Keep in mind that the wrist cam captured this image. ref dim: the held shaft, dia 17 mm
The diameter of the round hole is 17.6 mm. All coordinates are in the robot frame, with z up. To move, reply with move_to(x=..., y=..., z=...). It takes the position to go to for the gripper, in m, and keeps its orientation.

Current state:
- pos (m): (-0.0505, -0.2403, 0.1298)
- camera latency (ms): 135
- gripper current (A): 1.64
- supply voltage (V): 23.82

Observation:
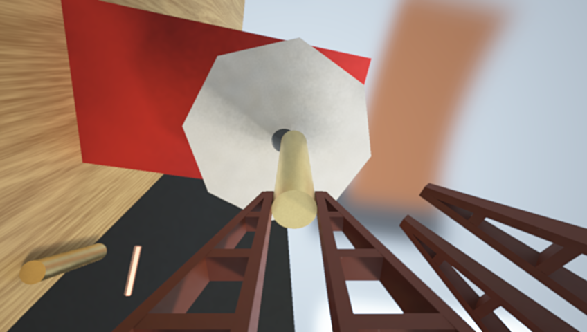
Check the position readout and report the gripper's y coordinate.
-0.2403 m
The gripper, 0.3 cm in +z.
move_to(x=-0.0505, y=-0.2403, z=0.1328)
